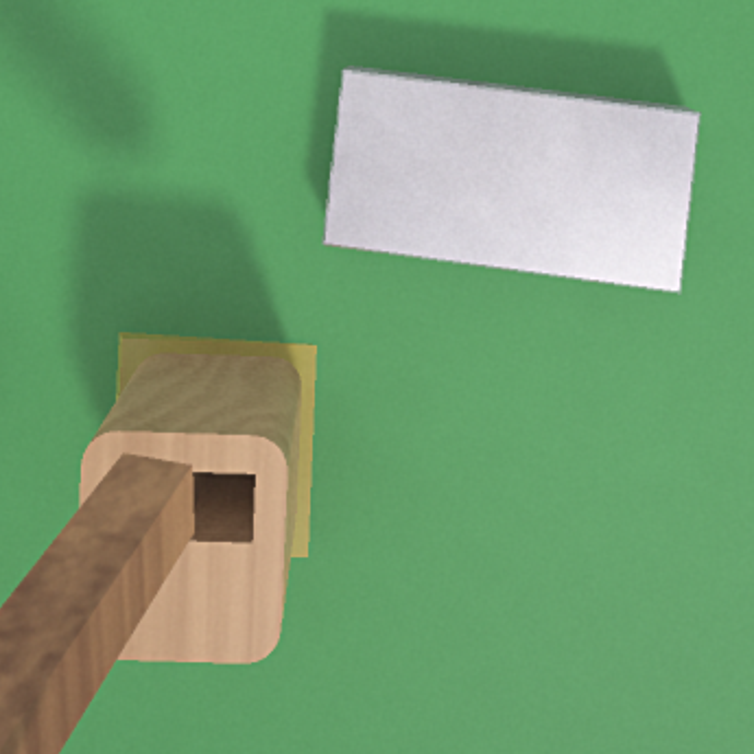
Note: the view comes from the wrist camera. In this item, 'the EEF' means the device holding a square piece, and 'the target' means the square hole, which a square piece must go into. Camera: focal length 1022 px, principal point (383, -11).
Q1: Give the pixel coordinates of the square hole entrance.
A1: (219, 507)

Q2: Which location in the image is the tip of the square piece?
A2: (158, 492)

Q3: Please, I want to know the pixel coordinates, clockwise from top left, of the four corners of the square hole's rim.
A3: (186, 471), (255, 474), (252, 543), (183, 541)

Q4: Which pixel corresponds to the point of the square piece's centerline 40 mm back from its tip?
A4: (9, 706)

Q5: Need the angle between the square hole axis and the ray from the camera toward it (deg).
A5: 27°

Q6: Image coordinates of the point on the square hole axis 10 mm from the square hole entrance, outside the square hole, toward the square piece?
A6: (211, 536)

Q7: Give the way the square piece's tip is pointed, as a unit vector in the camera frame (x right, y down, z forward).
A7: [0.24, -0.18, 0.95]

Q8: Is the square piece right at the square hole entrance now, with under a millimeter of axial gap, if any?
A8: no

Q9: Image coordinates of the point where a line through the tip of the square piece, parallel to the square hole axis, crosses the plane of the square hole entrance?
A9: (180, 442)

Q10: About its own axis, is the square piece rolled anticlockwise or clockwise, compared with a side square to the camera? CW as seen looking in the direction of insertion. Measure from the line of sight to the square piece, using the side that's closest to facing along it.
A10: anticlockwise

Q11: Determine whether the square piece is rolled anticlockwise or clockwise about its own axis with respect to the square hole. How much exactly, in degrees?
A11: 0°

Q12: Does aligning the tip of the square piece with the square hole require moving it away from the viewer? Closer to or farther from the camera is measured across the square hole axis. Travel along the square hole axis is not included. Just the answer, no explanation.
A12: yes

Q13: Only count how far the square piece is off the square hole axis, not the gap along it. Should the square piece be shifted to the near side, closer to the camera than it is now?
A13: No

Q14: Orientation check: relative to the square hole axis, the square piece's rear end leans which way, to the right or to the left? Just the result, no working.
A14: left

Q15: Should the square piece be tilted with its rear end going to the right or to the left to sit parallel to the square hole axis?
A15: right

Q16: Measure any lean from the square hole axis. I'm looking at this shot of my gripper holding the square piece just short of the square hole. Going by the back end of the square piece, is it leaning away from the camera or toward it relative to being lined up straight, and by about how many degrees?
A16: Away from the camera, 16°

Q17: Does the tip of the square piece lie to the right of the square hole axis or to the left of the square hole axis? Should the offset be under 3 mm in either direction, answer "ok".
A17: left

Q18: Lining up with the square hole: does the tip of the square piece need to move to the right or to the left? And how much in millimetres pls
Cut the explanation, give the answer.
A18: right, 10.4 mm

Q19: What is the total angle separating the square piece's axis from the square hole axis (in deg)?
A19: 19°
